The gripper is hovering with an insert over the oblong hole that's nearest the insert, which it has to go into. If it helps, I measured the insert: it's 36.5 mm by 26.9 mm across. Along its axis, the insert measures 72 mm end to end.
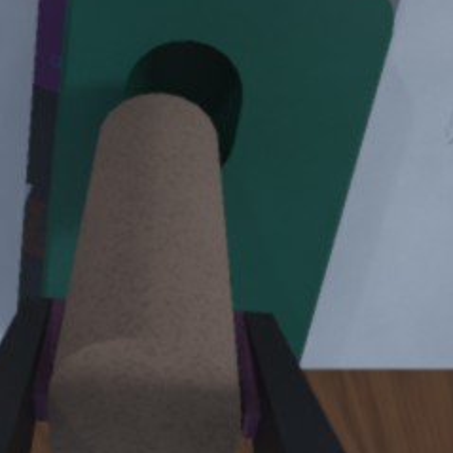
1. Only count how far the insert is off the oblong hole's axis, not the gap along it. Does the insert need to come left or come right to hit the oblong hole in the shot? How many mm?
Right, 6 mm

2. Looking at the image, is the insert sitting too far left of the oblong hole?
Yes

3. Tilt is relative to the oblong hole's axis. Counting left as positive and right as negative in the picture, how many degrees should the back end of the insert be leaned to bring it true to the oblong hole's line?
-2°

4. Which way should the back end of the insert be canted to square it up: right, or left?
It should be canted right.

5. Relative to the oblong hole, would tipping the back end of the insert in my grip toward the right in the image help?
Yes

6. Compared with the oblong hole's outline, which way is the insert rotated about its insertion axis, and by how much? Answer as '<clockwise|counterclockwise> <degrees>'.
counterclockwise 5

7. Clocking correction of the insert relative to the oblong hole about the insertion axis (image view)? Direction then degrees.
CW 5 deg

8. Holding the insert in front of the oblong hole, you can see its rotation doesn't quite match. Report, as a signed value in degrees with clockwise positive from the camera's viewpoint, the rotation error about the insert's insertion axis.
-5 degrees

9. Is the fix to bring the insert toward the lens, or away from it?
Toward the lens, 8 mm.

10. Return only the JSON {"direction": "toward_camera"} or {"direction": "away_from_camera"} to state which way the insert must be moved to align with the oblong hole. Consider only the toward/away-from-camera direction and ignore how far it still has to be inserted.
{"direction": "toward_camera"}

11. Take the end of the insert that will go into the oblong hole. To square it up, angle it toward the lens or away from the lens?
Away from the lens

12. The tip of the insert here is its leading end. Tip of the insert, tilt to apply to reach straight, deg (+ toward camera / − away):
-7°
